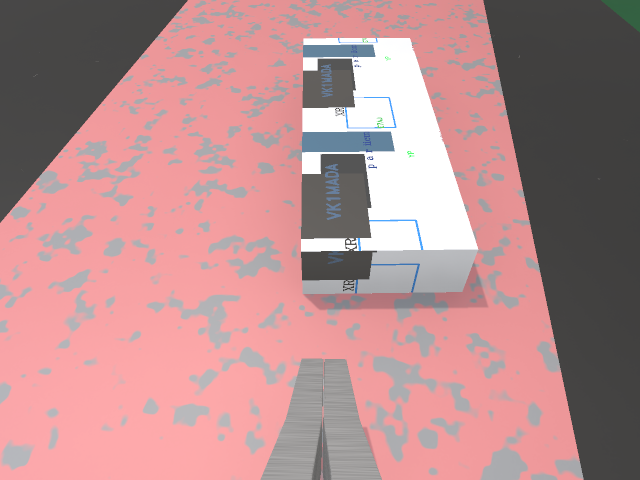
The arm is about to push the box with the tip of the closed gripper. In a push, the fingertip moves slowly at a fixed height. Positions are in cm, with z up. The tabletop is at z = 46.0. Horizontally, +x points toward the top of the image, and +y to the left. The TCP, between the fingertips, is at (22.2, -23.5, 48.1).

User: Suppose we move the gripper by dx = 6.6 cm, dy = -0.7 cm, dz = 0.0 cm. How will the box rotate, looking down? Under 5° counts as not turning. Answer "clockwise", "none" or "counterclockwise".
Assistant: none

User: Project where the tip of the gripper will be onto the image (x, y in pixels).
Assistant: (341, 220)

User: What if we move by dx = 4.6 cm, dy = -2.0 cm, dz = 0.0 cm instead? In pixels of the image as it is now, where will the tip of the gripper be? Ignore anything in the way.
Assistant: (379, 259)
